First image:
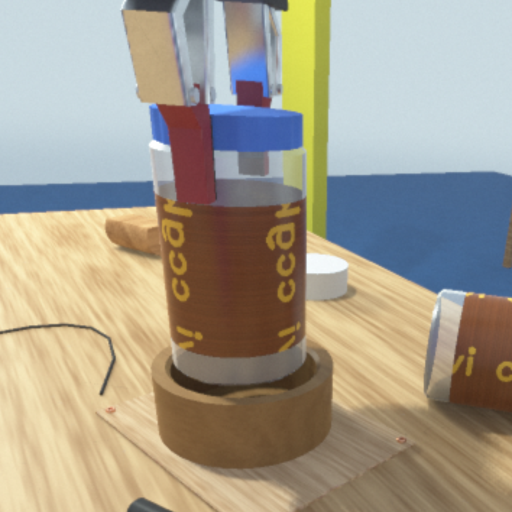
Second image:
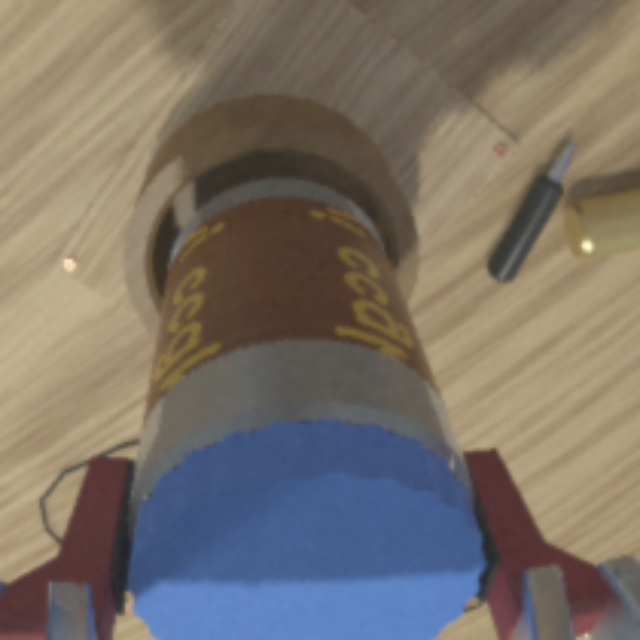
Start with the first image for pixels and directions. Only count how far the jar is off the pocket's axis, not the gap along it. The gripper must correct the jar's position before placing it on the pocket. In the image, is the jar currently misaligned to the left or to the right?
To the left
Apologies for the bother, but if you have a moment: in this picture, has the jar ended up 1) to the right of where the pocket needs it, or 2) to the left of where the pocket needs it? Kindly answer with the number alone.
2
